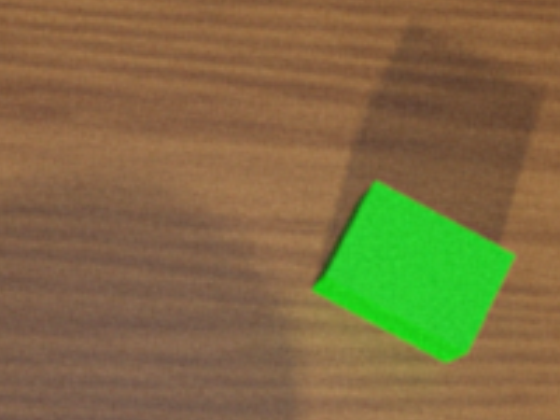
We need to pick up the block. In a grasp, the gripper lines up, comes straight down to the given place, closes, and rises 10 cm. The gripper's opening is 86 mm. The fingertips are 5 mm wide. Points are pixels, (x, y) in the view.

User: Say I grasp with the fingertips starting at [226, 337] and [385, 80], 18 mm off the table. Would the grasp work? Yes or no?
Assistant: No
